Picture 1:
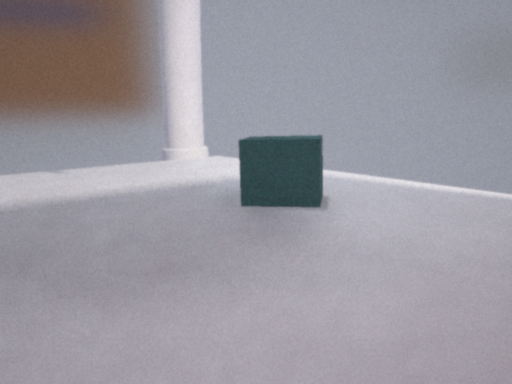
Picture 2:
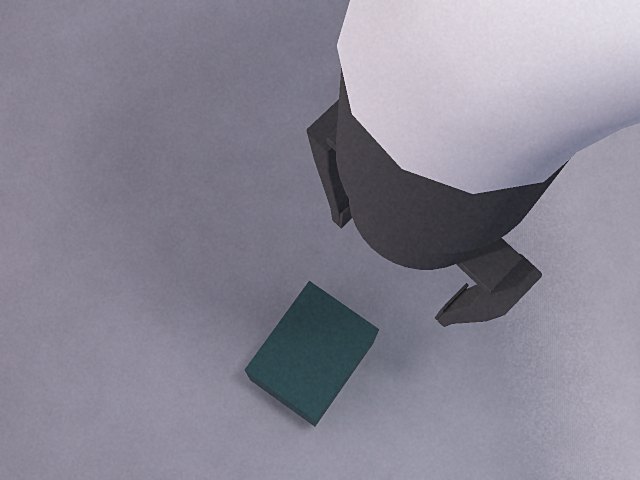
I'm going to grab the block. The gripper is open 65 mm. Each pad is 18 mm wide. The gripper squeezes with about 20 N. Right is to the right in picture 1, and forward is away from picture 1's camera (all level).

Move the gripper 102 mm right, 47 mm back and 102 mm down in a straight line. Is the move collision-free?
Yes.
